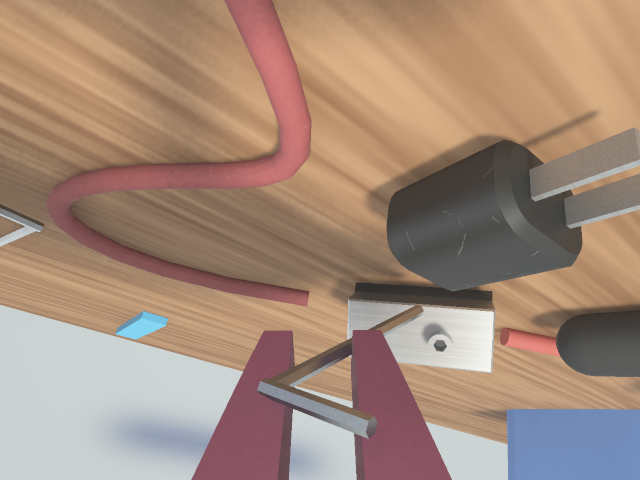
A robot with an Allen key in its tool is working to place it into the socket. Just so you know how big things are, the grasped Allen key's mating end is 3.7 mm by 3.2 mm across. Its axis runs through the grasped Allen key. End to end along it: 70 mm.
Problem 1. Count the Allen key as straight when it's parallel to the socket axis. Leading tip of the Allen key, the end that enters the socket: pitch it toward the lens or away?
Away

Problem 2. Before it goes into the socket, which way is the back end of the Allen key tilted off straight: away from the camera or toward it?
The back end is tilted 4.4° away from the camera.

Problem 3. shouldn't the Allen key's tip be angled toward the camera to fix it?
no

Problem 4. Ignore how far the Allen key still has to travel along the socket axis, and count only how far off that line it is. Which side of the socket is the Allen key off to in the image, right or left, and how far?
Left, 8 mm

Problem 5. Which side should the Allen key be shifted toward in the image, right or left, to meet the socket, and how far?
Right, 8 mm

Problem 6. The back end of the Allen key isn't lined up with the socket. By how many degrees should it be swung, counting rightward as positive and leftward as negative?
+21.5°

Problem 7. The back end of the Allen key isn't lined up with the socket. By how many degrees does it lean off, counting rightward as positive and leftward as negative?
-21.5°

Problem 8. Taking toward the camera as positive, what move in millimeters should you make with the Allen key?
-11 mm

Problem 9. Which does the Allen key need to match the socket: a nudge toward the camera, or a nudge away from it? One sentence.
It needs a nudge away from the camera.
